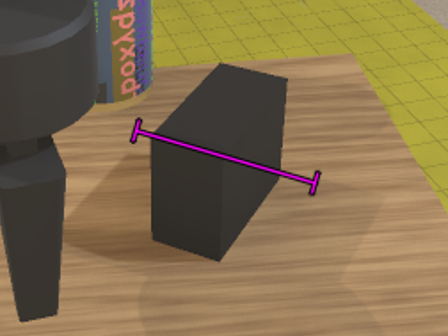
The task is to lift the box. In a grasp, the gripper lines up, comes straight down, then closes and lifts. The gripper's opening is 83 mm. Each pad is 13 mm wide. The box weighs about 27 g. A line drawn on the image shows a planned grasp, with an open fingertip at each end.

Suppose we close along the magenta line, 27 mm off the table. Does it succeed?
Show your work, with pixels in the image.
Open fingertips: (136, 130) and (314, 183)
Way in: clear.
The fingers overlap it by 25 mm from their tips.
Width at the pads: 31 mm
Once gripped, the pads press on it head-on.
Weight: about 27 g
Center of mass: (219, 159), 1 mm horizontally from the middle of where it's gripped
The pads can hold that.
Answer: Yes
